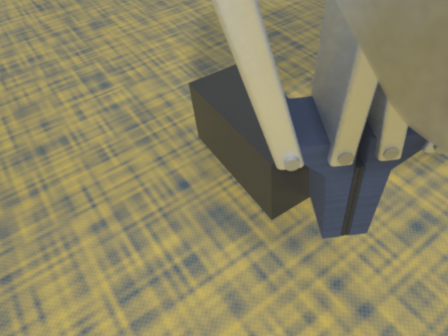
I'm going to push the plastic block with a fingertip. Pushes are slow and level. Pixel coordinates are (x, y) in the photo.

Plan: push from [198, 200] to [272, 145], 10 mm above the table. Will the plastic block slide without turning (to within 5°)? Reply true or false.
false
